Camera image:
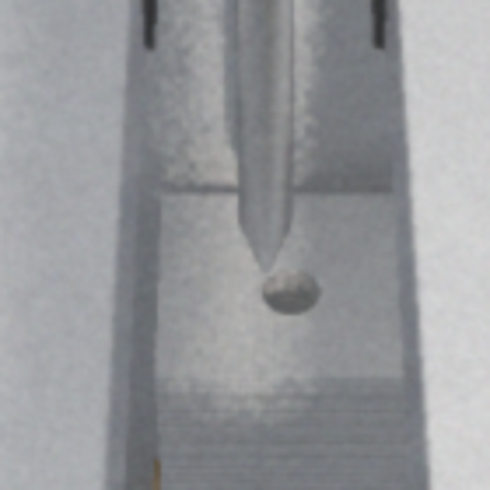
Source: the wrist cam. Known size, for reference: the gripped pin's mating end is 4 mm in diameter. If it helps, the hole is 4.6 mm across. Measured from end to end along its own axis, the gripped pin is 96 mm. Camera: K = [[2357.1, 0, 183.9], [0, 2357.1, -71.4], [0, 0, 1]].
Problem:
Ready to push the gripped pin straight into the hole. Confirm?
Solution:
No. Move the gripped pin 1.9 mm right and 6.0 mm away from the camera. Then push it straight in.
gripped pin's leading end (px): x=265, y=271
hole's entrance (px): x=290, y=292
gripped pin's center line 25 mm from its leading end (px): x=264, y=35
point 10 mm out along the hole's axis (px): x=291, y=209
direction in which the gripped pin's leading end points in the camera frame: [0.03, 0.73, 0.68]
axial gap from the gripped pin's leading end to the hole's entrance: 10.1 mm
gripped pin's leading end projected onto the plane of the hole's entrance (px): x=266, y=353
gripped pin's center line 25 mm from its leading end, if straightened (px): x=264, y=35
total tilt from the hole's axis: 0°
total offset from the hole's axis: 6.3 mm
